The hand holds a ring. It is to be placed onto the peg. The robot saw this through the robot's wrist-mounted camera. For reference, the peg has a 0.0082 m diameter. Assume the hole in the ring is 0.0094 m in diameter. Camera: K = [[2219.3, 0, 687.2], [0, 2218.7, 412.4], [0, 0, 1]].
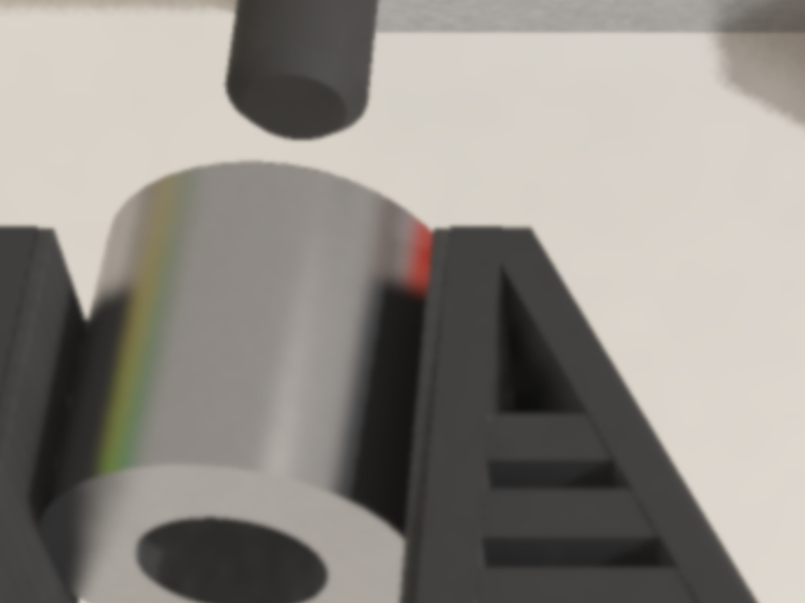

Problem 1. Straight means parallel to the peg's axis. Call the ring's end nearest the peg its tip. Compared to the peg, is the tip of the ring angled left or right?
Right.

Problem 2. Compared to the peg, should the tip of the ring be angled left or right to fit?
Left.

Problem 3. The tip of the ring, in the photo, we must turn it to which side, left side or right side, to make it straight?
left

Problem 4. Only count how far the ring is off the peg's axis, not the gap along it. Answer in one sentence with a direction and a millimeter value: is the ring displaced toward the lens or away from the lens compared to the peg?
It is displaced 1.7 mm toward the lens.
